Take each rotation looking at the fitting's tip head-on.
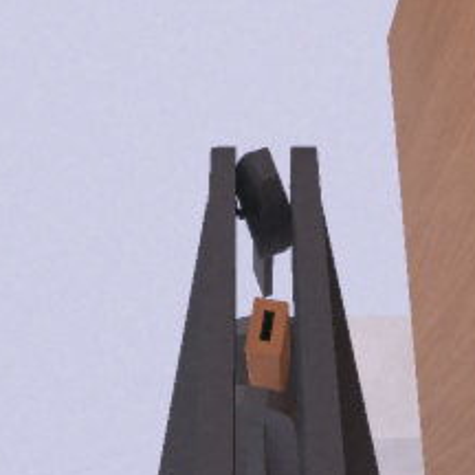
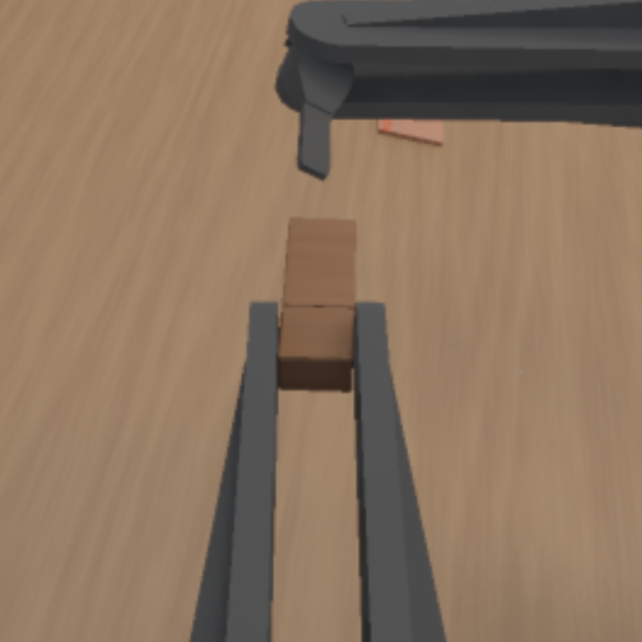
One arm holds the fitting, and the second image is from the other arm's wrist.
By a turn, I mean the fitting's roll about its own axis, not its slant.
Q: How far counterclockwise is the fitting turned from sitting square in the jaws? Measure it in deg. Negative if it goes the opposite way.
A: -18
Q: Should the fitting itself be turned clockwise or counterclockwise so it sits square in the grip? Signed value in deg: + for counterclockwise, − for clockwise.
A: 18
